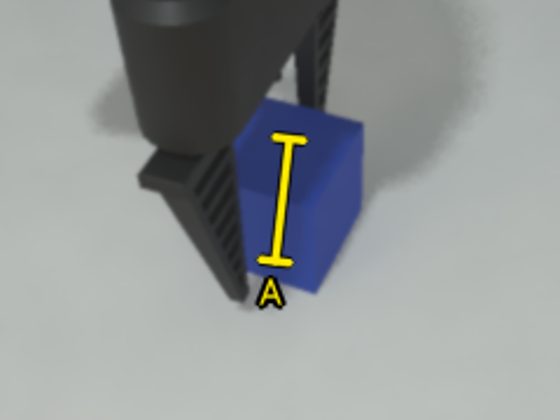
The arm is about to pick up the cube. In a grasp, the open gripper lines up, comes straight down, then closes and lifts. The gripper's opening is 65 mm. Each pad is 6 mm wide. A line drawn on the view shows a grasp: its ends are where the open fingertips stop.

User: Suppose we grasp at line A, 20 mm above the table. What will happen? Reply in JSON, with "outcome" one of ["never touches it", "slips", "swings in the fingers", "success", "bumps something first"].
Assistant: {"outcome": "success"}
